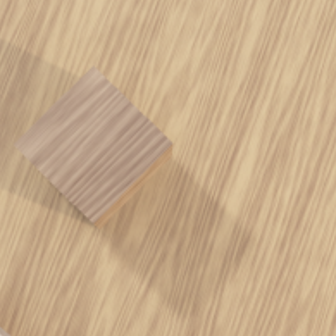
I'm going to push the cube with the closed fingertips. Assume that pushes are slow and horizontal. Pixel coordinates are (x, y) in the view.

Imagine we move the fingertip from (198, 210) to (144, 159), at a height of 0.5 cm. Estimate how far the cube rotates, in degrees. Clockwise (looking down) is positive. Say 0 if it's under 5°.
-22
